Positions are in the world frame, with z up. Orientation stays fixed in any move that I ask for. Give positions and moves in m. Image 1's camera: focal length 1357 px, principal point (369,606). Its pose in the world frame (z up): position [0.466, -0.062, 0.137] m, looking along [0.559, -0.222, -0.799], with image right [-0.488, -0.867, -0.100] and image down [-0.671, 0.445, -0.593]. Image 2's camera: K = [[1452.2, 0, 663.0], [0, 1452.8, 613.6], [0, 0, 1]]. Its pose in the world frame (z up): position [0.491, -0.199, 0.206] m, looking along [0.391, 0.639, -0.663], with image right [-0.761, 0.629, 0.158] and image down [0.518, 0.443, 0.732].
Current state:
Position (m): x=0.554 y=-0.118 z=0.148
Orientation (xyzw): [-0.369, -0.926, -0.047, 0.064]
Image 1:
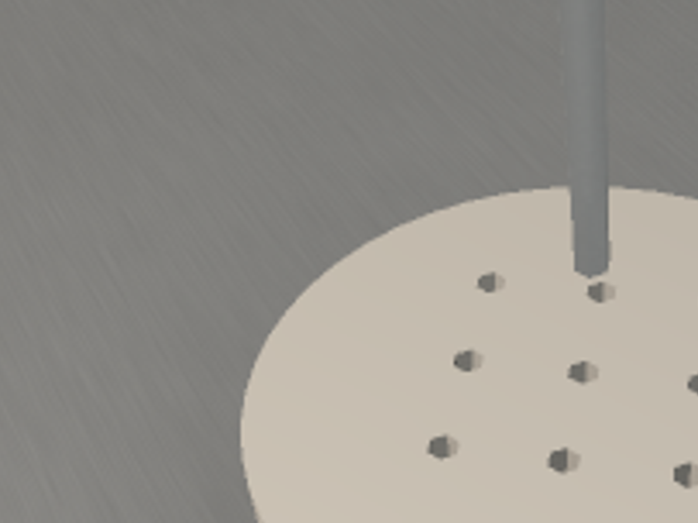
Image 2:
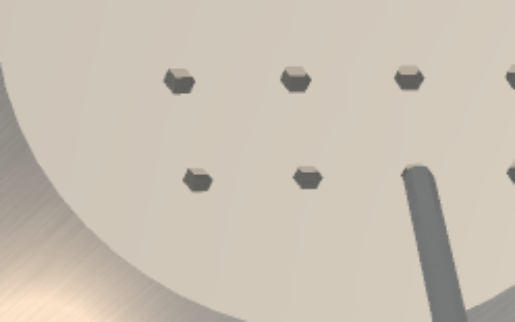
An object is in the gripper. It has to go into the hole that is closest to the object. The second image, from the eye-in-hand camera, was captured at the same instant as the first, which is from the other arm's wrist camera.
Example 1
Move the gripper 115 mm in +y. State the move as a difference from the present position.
x=0.000 y=0.115 z=0.000
